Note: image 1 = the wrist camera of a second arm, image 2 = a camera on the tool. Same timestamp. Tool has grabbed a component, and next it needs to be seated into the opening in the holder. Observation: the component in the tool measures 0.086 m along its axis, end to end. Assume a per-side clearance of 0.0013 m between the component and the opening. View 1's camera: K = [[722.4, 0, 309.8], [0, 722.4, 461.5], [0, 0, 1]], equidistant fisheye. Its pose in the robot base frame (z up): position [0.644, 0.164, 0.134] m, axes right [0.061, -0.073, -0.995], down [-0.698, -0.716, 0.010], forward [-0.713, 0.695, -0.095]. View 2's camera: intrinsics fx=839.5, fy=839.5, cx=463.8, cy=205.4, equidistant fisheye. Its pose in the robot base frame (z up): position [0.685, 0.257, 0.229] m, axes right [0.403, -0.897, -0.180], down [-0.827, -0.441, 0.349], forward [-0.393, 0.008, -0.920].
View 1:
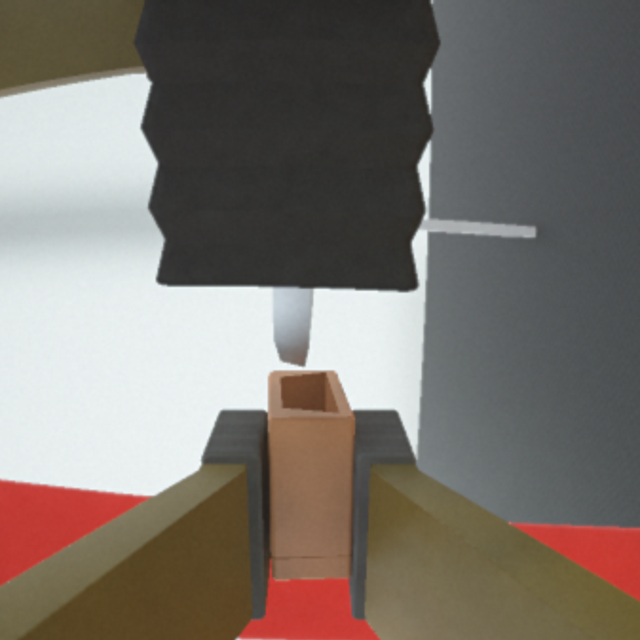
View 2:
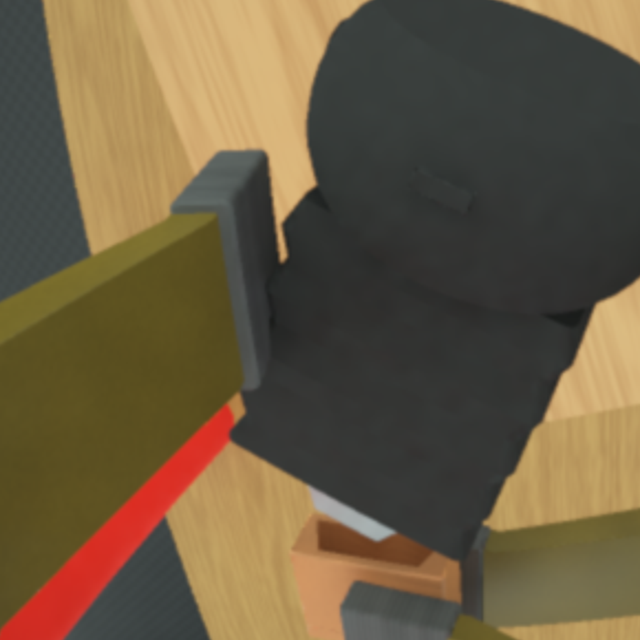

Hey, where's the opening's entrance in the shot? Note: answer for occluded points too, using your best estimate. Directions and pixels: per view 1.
[306, 390]
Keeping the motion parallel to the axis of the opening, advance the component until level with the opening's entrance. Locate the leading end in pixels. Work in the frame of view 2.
[354, 547]
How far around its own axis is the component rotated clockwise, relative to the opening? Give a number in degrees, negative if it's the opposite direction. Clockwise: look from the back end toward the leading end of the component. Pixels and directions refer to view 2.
5
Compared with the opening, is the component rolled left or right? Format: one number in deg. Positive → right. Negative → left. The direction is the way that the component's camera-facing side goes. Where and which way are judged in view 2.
-5
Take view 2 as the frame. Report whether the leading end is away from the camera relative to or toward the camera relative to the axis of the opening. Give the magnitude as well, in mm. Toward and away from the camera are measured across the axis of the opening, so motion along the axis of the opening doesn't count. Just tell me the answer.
0.2 mm toward
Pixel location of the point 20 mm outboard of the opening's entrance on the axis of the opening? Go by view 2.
[362, 457]
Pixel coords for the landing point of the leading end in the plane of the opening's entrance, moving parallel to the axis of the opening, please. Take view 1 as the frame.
[295, 386]
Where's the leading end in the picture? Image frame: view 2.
[350, 518]
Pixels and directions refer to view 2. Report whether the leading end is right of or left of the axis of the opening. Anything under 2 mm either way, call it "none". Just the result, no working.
Left
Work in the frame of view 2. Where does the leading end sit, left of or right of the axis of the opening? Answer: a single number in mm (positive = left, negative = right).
3.4
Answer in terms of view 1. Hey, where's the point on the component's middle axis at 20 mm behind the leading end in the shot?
[295, 216]
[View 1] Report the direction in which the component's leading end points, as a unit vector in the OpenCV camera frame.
[-0.01, 0.75, 0.67]
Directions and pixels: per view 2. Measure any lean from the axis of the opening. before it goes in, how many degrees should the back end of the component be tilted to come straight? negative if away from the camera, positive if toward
-9°
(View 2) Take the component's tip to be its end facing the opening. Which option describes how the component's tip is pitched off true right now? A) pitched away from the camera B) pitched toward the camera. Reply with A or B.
A
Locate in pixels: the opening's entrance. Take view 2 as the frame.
[373, 544]
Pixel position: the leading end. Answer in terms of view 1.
[295, 339]
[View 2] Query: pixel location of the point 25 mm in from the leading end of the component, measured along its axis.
[390, 417]
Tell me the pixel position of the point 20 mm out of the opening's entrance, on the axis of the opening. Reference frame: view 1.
[306, 255]
